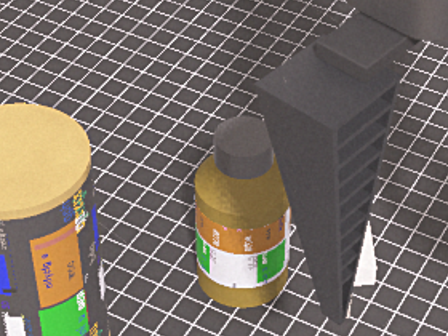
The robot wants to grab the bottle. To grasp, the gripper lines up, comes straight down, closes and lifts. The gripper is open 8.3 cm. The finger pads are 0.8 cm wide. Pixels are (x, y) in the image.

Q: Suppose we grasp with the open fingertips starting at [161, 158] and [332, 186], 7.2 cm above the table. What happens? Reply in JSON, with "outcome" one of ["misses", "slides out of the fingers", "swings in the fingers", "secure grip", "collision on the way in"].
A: {"outcome": "secure grip"}
